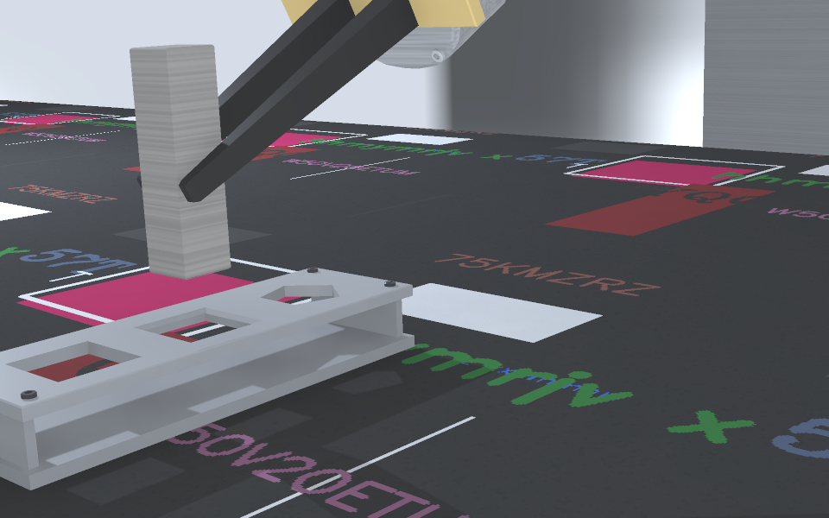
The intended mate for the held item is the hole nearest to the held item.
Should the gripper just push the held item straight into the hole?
Yes. It's lined up and straight, so push it straight in.
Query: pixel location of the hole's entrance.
[198, 324]
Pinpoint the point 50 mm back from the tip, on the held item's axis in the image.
[176, 107]
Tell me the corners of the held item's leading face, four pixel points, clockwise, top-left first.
[152, 272], [194, 262], [228, 268], [185, 279]
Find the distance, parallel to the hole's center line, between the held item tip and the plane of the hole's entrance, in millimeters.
17.3 mm
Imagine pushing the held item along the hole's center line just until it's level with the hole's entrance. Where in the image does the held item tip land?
[194, 325]
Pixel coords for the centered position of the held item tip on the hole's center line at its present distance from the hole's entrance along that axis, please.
[194, 270]
